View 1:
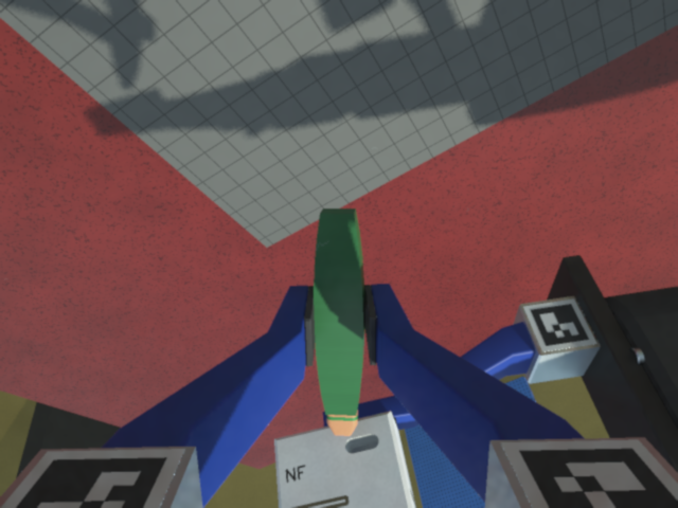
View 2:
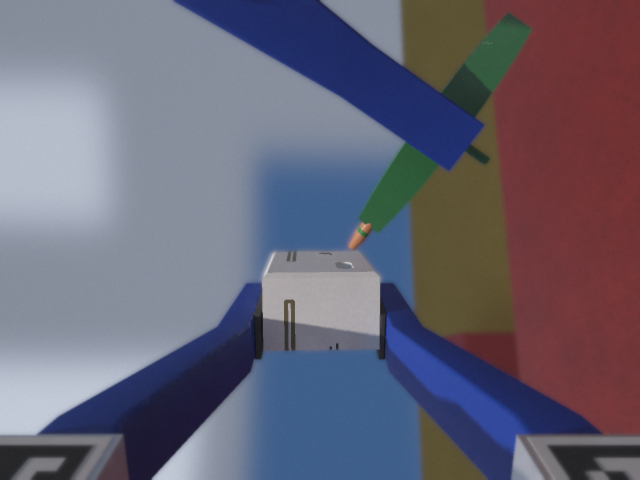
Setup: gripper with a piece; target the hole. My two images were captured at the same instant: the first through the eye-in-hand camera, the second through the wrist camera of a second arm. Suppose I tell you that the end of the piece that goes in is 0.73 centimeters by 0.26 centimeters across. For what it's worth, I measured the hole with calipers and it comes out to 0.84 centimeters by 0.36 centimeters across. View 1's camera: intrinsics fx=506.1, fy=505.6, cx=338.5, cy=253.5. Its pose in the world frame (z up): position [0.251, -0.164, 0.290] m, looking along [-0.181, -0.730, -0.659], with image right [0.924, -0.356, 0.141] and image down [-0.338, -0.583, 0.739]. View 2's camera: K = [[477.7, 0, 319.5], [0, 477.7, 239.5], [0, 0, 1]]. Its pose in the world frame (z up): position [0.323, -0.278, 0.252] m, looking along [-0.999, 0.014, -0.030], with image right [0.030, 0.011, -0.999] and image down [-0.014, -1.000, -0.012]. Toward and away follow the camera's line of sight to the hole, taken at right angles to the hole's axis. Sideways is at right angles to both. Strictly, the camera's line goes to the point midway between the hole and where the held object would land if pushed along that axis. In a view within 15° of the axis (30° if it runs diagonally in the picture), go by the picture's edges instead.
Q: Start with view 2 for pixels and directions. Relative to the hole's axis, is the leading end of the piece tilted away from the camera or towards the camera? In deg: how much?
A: away, 14°
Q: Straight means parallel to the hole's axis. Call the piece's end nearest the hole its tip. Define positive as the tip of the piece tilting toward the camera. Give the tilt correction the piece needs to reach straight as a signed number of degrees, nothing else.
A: 14
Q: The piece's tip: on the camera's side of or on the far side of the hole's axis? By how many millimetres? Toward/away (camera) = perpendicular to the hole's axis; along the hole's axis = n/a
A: far side, 3.9 mm
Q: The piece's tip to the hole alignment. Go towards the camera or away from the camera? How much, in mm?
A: towards, 3.9 mm
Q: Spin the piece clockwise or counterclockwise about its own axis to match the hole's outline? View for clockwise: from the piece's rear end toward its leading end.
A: counterclockwise
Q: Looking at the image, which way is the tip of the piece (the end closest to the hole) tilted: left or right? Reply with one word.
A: left
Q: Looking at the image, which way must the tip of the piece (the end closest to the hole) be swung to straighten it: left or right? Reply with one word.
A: right
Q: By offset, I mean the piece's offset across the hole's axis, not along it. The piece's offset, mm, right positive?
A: 1.7 mm
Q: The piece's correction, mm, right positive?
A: -1.7 mm
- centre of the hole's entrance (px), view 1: x=361, y=443
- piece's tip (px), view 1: x=342, y=433
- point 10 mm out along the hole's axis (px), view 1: x=353, y=429
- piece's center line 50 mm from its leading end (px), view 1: x=338, y=230
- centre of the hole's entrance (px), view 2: x=344, y=265
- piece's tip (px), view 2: x=351, y=246
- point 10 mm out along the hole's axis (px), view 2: x=344, y=219
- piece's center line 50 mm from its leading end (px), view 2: x=501, y=44
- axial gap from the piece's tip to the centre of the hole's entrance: 3.6 mm
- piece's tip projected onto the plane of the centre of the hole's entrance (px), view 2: x=351, y=262
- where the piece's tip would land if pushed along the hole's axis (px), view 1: x=345, y=438
